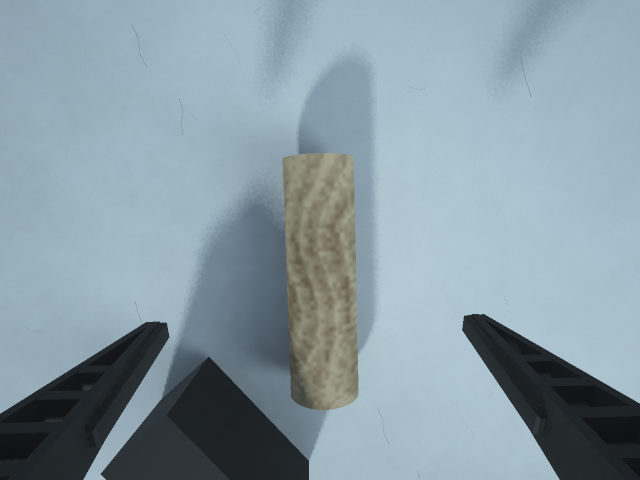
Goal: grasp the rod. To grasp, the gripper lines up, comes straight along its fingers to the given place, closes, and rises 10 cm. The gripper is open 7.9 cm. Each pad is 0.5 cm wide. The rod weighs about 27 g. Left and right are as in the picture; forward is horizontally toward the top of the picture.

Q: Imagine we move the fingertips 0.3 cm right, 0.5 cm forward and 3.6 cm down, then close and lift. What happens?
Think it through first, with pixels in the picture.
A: Open fingertips: [215, 283] and [432, 279]
Their height above the table: 1.5 cm
Way in: clear.
The fingers overlap it by 1.1 cm from their tips.
Width at the pads: 2.4 cm
Once gripped, the pads press on it about 15° from head-on.
Weight: about 27 g
Center of mass: [321, 278]
The pads can hold that.
Answer: It's held firmly, and lifts cleanly.
